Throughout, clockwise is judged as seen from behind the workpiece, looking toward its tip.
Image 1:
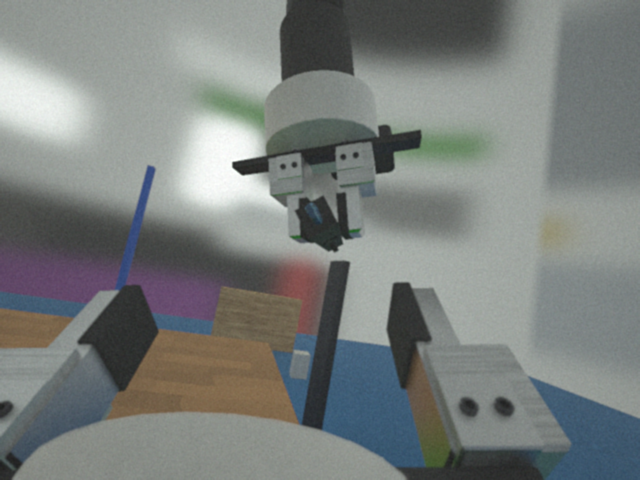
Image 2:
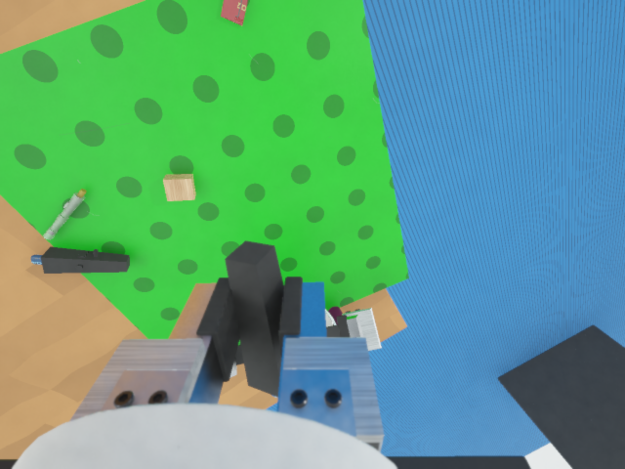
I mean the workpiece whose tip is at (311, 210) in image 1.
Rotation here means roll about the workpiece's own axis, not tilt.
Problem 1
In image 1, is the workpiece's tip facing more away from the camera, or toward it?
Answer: Toward
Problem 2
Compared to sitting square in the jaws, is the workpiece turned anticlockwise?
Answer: No
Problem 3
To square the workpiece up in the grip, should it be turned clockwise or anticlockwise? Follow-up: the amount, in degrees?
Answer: Anticlockwise, 23°
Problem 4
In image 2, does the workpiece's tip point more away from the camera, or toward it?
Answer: Away
